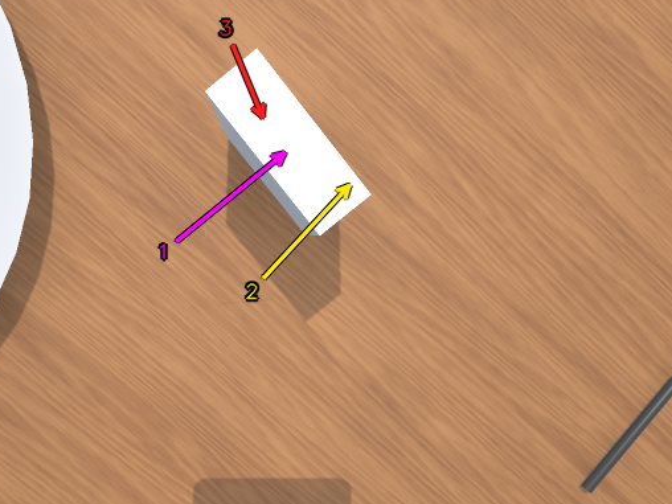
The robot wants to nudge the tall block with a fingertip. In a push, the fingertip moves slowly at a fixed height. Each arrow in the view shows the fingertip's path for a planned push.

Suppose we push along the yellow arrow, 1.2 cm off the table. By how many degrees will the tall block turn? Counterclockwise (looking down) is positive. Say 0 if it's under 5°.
43
